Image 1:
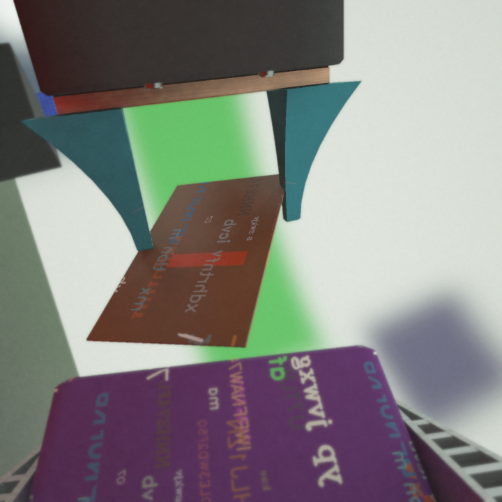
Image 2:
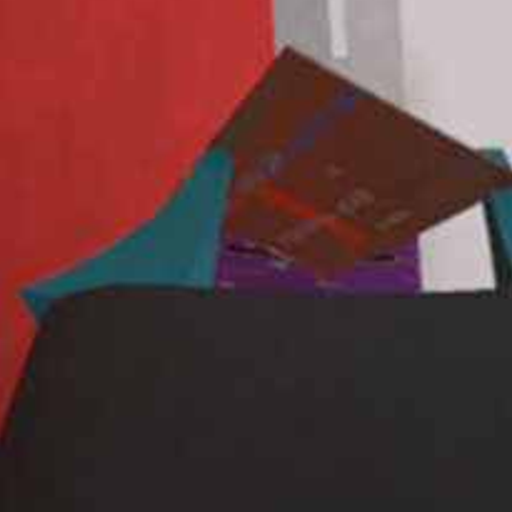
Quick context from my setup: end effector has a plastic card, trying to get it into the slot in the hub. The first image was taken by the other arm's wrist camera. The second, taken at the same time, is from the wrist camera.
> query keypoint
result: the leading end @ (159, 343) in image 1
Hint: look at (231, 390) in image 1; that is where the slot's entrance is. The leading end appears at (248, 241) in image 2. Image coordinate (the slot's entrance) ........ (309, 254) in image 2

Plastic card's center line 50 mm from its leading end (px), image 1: (207, 232)
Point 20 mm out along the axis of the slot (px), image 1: (225, 329)
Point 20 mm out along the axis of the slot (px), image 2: (317, 236)
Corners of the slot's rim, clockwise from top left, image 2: (224, 244), (394, 255), (394, 261), (223, 250)
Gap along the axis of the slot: 16.1 mm
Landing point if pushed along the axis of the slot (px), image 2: (247, 255)
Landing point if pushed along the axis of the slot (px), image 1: (157, 396)
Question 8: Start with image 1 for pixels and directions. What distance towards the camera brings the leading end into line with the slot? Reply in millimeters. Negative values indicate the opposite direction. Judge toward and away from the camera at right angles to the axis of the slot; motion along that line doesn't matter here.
-0.4
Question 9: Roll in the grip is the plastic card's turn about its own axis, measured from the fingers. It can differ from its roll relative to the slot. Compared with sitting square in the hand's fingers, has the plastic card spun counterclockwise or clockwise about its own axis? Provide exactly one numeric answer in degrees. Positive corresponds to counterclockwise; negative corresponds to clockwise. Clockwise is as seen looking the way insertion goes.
-16
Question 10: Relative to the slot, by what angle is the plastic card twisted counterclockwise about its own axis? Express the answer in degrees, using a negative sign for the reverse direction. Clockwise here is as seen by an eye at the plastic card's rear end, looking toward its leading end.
-16
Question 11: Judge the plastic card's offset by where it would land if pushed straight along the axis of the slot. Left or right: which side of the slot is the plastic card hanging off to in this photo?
left
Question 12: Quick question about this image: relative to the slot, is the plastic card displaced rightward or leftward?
It's displaced leftward.
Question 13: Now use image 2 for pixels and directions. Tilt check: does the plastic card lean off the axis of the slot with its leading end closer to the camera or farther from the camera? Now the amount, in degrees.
Closer, 4 deg
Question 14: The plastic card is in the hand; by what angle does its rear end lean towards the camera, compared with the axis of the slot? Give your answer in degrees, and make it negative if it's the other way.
-4
